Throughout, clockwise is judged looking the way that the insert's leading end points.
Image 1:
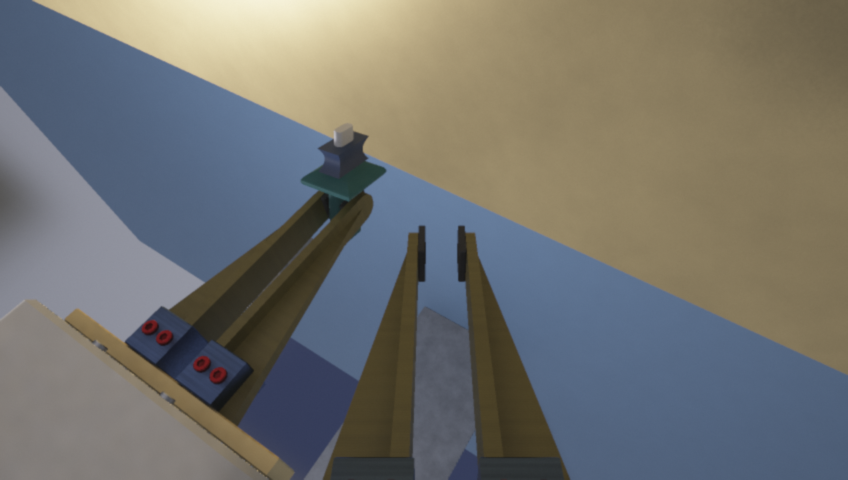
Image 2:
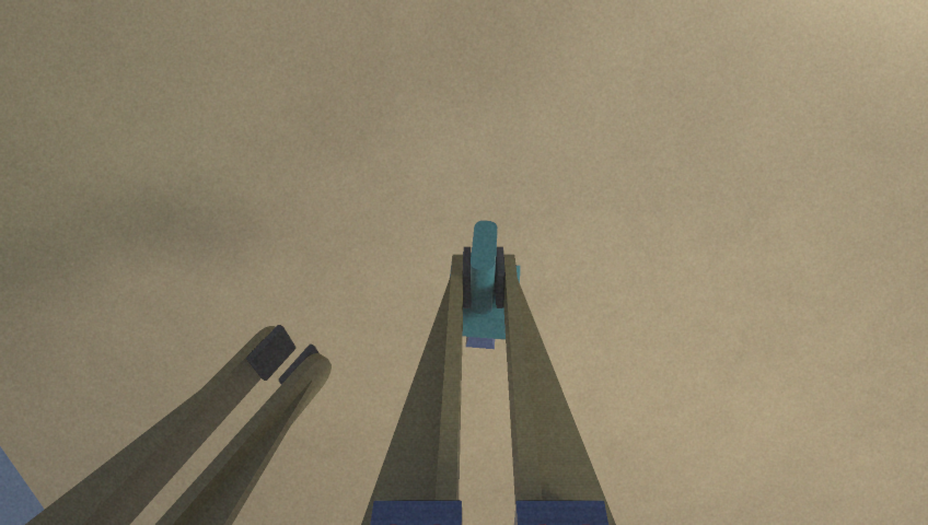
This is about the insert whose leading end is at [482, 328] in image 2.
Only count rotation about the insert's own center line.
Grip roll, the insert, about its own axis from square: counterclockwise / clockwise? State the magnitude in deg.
5° clockwise
